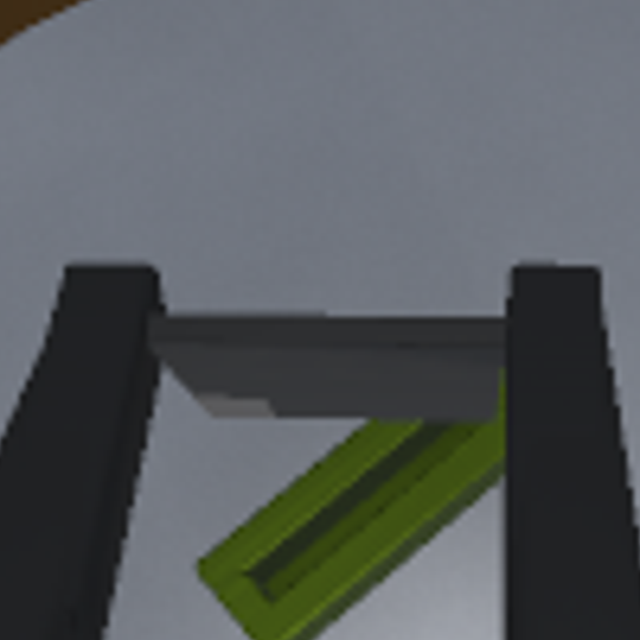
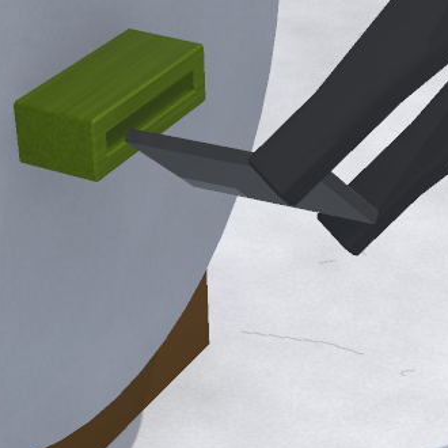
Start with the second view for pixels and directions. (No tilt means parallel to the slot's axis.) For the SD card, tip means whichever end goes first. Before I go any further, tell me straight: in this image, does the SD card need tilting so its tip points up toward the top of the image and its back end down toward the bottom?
Yes
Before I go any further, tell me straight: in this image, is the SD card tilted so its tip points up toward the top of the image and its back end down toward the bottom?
No
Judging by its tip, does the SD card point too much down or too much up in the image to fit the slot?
down
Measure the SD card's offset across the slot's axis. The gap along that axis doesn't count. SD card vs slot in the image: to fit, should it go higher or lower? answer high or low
high
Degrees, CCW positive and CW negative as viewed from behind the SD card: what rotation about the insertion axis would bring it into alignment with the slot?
42°
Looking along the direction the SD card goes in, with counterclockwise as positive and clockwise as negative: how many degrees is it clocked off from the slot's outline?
-42°
